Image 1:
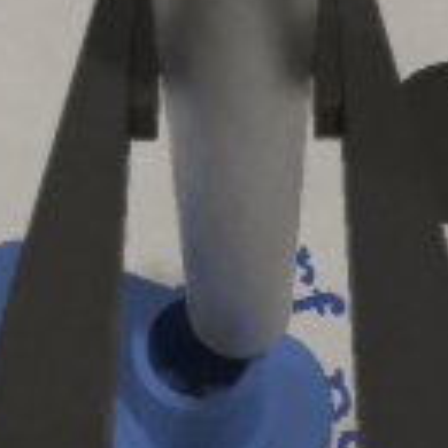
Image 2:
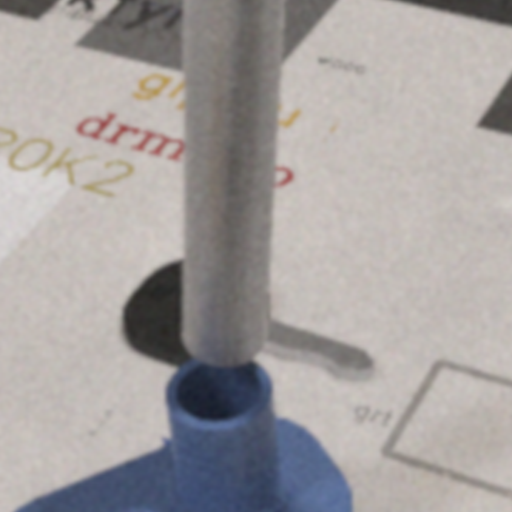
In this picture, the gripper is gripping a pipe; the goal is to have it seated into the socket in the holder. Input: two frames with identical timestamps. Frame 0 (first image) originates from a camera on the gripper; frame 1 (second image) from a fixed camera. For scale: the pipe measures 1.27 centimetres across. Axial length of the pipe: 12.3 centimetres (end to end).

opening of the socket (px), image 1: (199, 345)
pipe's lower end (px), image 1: (240, 304)
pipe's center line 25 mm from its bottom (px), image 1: (239, 246)
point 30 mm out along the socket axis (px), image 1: (195, 241)
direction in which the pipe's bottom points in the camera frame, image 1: [-0.01, 0.48, 0.88]
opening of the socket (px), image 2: (218, 390)
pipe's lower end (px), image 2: (224, 334)
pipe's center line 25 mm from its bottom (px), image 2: (228, 217)
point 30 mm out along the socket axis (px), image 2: (200, 238)
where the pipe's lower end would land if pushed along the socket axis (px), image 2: (228, 365)
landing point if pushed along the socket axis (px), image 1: (240, 324)

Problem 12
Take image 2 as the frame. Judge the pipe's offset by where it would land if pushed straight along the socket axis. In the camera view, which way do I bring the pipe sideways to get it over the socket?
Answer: To the left

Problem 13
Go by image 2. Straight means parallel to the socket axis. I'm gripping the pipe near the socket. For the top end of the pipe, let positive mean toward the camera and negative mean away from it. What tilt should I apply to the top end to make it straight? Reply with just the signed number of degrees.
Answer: -6

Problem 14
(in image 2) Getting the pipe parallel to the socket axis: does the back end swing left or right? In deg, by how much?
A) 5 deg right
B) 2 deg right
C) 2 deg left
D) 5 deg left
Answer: D

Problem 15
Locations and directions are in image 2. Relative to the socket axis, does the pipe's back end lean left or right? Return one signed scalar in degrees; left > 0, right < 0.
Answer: -5

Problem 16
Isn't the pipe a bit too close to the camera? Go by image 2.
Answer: No

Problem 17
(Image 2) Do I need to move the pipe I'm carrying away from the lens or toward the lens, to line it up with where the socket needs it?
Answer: I need to move it toward the lens.
